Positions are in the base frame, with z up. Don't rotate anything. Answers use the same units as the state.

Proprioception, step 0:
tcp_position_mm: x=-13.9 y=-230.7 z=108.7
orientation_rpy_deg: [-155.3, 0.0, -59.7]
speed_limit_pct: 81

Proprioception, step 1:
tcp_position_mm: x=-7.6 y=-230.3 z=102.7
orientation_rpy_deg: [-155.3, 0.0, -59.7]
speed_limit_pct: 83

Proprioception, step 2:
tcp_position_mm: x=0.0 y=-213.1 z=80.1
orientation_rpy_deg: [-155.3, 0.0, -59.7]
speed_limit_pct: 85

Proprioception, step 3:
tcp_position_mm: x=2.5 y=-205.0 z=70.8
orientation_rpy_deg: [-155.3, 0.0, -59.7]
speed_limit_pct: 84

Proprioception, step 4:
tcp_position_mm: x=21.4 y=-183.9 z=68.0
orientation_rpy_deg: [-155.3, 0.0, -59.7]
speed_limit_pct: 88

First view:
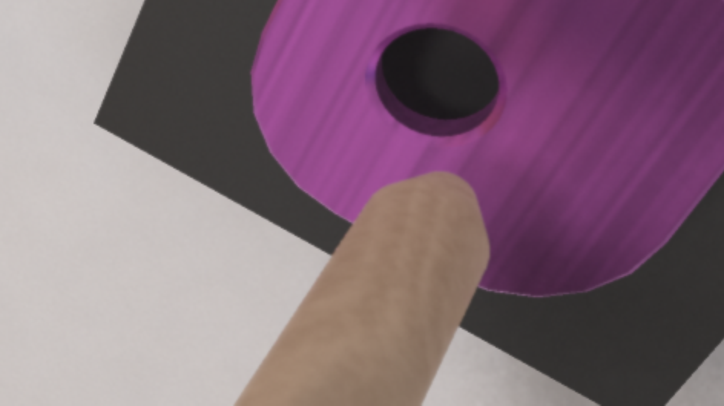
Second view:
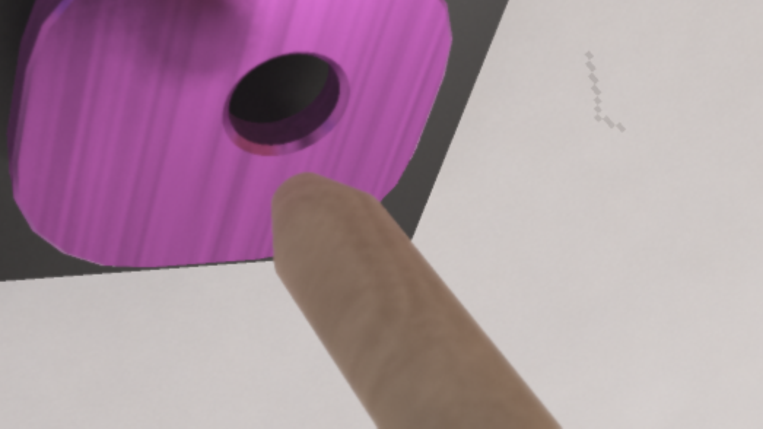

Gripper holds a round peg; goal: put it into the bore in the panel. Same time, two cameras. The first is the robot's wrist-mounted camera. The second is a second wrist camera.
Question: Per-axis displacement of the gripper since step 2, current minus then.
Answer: x=21.4 y=29.2 z=-12.1

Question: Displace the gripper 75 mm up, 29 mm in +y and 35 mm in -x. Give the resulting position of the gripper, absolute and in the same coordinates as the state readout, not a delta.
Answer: x=-13.6 y=-154.9 z=143.0

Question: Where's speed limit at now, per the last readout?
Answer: 88%

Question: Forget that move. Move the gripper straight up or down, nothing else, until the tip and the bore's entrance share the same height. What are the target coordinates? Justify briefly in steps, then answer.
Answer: Now at x=21.4 y=-183.9 z=68.0
Move by x=0.0 y=0.0 z=-13.0
x: 21.4 + 0.0 = 21.4
y: -183.9 + 0.0 = -183.9
z: 68.0 - 13.0 = 55.0
Final answer: x=21.4 y=-183.9 z=55.0
